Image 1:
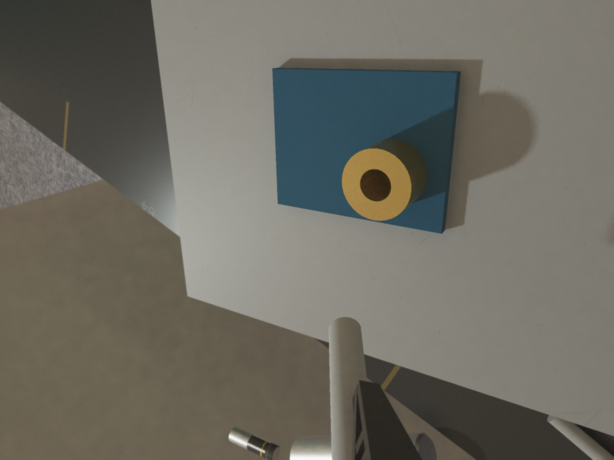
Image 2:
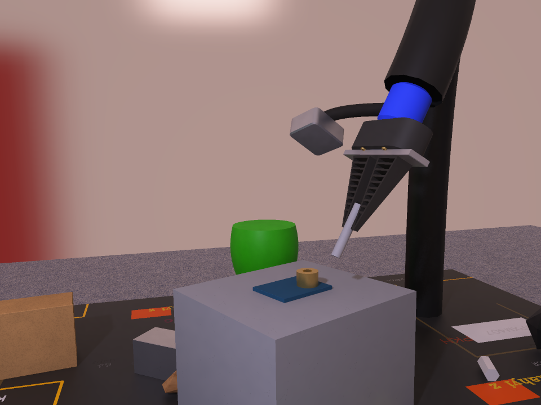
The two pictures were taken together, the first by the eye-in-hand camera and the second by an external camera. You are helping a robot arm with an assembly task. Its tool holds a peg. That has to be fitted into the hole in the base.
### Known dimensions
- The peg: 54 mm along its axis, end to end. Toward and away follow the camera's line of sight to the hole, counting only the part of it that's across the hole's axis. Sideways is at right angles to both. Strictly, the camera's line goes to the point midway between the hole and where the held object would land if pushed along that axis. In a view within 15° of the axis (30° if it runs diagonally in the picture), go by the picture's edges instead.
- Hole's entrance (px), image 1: (375, 185)
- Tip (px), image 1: (344, 329)
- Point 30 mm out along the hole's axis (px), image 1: (327, 216)
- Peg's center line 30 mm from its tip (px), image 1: (350, 414)
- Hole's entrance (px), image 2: (307, 270)
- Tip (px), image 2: (335, 256)
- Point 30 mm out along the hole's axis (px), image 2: (307, 241)
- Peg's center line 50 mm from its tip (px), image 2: (357, 208)
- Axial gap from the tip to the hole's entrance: 21.3 mm
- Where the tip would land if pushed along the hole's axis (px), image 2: (335, 278)
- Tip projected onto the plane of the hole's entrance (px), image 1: (374, 297)
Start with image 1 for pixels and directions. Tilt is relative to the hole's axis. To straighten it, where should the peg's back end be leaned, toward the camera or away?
It should be leaned away from the camera.
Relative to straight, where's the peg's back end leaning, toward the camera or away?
It's leaning toward the camera.
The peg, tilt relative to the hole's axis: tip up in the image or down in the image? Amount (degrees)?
Up, 26°
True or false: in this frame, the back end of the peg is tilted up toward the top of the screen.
False
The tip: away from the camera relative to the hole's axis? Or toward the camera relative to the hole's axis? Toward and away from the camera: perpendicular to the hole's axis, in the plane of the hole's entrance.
Away
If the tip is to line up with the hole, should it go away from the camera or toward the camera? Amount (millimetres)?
Toward, 27.6 mm
